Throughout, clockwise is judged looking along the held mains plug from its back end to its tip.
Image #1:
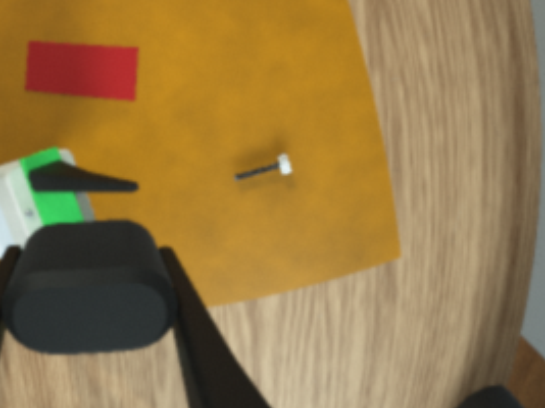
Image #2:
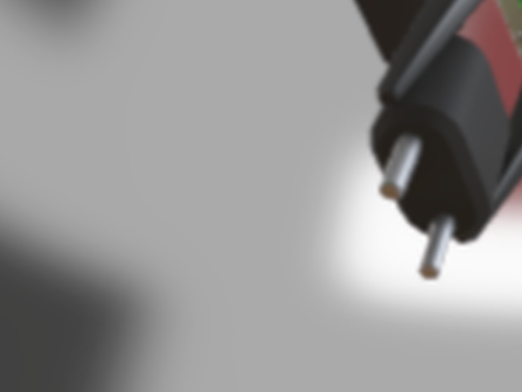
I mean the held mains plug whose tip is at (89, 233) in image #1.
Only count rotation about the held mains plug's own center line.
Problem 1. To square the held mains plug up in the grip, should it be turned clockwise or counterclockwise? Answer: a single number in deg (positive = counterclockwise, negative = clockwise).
-5
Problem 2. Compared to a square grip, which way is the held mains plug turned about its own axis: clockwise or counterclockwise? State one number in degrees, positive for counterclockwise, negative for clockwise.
5
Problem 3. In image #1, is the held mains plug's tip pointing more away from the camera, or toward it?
Away
